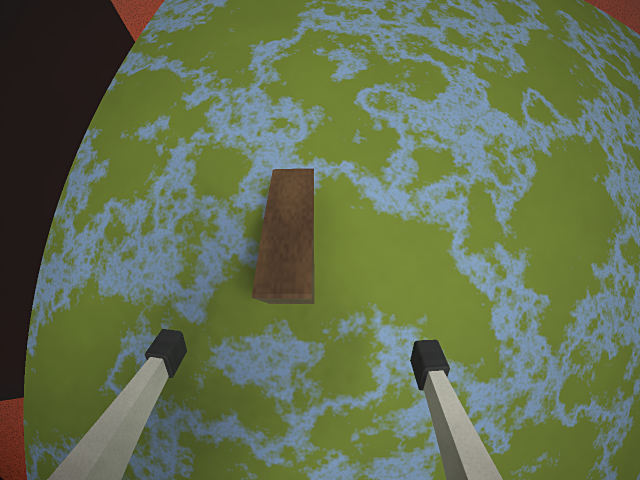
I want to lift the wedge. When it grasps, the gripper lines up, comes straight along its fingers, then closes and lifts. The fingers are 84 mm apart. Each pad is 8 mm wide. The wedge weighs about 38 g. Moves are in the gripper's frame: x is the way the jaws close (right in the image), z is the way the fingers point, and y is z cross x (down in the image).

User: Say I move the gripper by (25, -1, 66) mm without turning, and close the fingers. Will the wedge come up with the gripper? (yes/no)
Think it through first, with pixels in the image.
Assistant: Open fingertips: (274, 267) and (429, 270)
Their height above the table: 27 mm
Way in: a finger hits the wedge at (252, 297).
Answer: no
